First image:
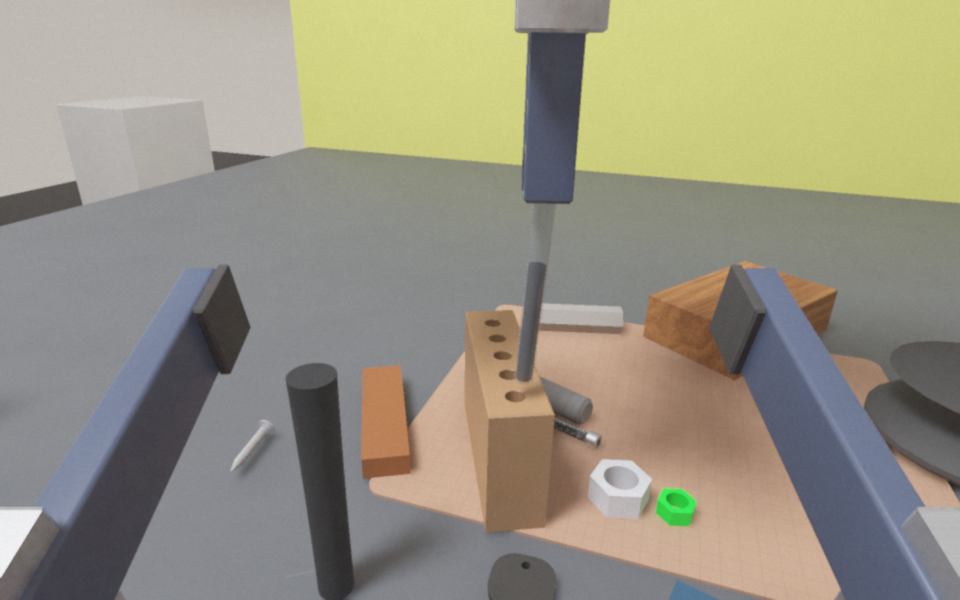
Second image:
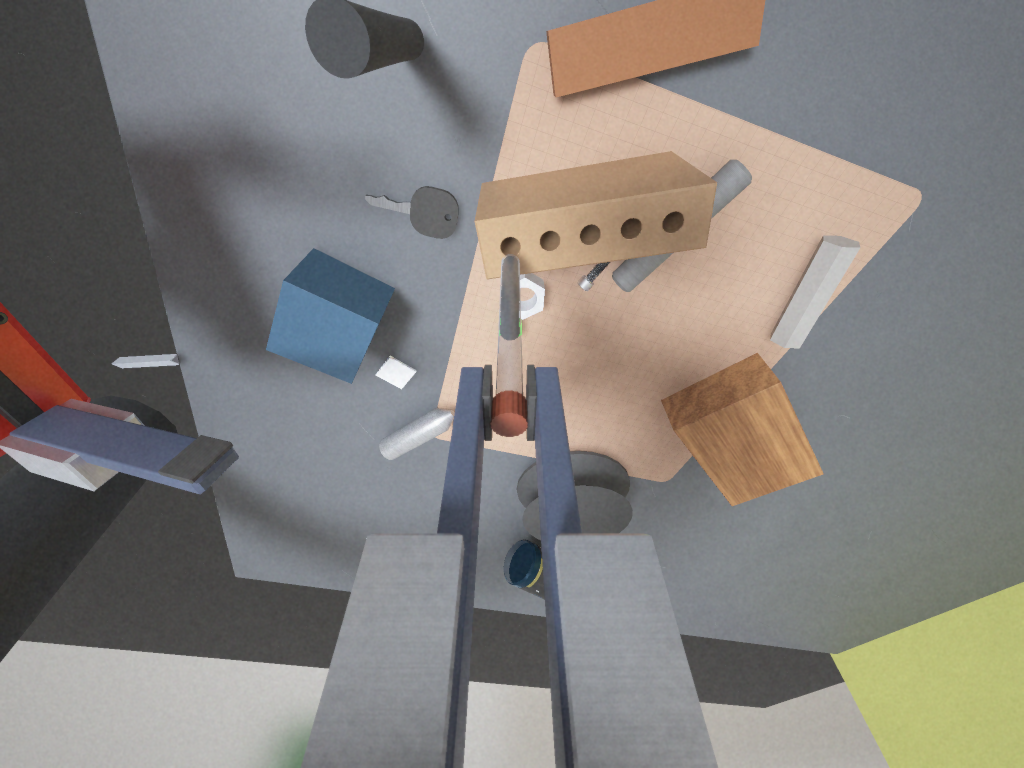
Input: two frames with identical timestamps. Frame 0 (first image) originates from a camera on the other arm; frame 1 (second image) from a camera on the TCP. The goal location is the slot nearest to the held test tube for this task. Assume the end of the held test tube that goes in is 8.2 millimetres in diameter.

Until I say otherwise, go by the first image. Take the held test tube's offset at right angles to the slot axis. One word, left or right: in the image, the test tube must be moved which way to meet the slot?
left
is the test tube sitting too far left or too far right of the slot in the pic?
too far right
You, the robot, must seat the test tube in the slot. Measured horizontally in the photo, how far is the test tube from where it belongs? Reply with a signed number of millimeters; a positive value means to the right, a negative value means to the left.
+3.2 mm
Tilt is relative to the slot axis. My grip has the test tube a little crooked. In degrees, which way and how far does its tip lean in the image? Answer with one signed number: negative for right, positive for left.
3°
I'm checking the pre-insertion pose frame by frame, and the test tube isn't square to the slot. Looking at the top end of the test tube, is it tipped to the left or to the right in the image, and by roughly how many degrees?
To the right, about 3°
